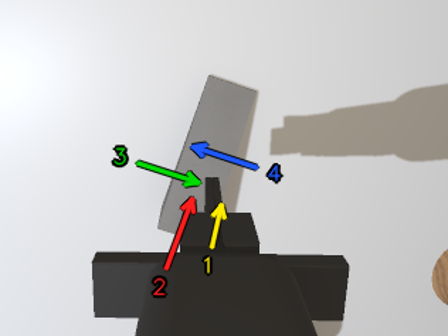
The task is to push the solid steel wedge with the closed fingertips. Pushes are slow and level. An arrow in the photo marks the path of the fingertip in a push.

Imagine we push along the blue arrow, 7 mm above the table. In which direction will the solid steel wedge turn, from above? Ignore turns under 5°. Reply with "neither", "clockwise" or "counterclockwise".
counterclockwise
